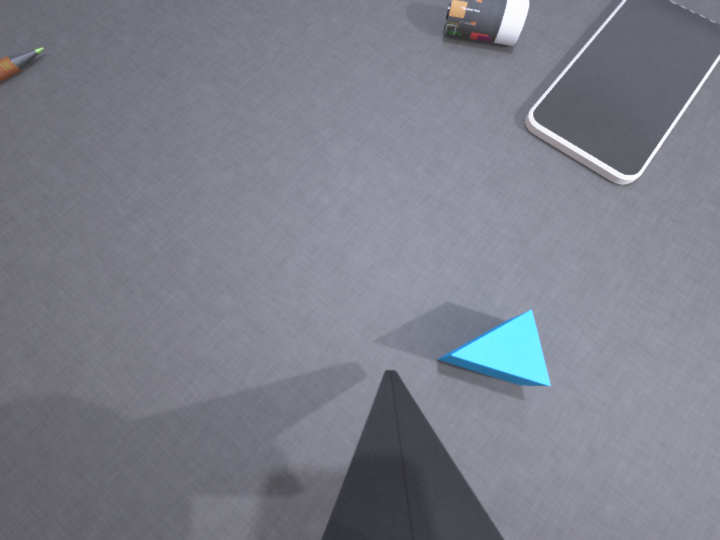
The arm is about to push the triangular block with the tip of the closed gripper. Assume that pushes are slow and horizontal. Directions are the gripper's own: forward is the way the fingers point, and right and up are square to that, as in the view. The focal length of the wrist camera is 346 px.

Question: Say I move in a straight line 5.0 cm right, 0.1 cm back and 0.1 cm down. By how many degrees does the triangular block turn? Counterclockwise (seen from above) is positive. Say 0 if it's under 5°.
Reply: 0

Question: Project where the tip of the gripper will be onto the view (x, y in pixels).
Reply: (493, 378)
